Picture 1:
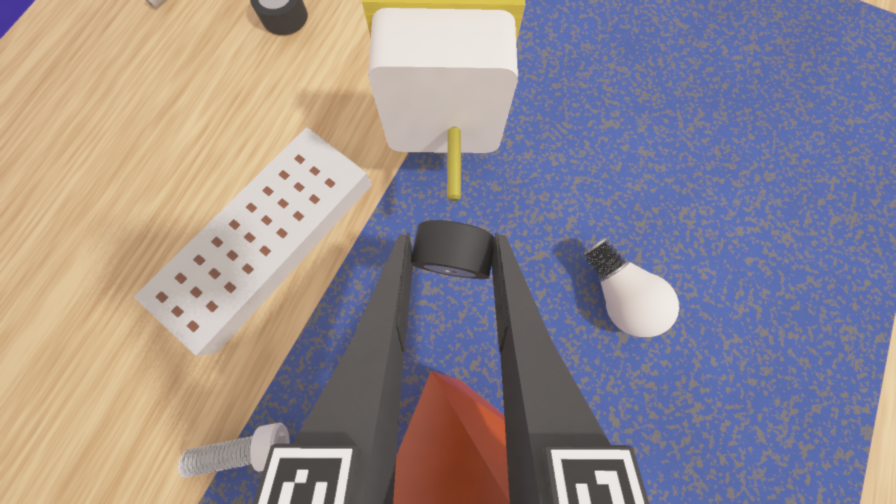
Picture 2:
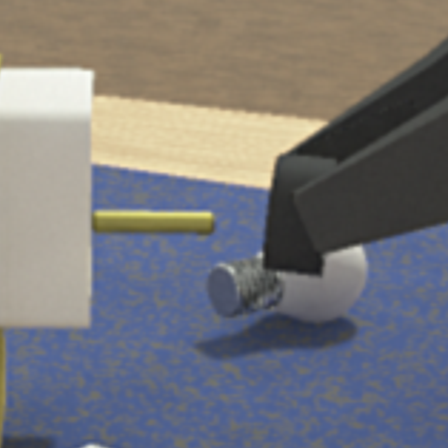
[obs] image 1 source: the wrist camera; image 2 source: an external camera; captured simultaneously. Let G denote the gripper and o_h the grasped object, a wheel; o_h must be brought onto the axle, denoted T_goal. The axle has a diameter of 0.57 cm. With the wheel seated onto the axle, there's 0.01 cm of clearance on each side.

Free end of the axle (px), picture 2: (215, 223)
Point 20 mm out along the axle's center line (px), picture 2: (291, 224)
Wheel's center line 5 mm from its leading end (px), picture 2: (289, 214)
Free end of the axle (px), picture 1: (454, 199)
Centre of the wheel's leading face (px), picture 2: (270, 211)
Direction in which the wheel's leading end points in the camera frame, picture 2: [-0.99, -0.14, 0.09]
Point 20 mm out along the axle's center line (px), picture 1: (453, 247)
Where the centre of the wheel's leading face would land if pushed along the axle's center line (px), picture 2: (215, 211)
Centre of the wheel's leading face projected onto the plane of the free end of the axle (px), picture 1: (456, 197)
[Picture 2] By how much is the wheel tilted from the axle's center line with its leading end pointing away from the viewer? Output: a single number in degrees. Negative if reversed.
8
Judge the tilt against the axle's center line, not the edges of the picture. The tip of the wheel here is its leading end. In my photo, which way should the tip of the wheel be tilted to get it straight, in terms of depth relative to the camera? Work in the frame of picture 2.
Toward the camera
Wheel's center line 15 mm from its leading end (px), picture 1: (449, 269)
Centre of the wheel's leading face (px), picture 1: (456, 231)
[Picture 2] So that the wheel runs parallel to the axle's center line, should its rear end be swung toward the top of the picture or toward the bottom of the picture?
Up
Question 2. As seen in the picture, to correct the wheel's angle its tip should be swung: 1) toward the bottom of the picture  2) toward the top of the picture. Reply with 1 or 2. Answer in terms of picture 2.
1
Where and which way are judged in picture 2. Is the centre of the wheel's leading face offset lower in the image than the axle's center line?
No
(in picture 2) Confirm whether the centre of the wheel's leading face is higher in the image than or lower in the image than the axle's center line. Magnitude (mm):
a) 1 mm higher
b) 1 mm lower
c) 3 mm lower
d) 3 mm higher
d
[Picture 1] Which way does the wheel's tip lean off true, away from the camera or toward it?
Toward
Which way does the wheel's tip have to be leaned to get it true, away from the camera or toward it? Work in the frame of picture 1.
Away
